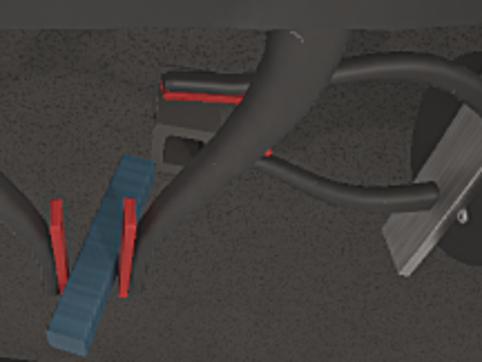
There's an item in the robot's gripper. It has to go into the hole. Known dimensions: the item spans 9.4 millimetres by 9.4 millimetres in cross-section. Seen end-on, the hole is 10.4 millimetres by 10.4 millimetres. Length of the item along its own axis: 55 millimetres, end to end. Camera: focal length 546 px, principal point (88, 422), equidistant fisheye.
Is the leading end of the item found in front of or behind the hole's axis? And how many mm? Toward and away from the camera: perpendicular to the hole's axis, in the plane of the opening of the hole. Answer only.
6.7 mm behind
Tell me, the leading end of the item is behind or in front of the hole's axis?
behind
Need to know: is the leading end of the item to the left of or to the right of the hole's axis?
left
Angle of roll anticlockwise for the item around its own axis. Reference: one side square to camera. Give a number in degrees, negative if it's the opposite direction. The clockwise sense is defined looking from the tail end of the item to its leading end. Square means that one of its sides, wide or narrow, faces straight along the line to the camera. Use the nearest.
13
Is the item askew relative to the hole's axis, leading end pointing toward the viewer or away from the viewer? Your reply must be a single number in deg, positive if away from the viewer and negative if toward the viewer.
-6
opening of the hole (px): (183, 152)
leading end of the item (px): (138, 168)
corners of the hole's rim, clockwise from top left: (166, 134), (205, 141), (198, 169), (161, 162)
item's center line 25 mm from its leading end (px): (108, 238)
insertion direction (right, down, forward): [0.15, -0.93, 0.34]
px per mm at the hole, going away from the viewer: 2.8
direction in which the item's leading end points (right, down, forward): [0.34, -0.92, 0.22]
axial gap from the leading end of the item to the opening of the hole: 1.5 mm
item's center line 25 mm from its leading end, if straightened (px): (128, 236)
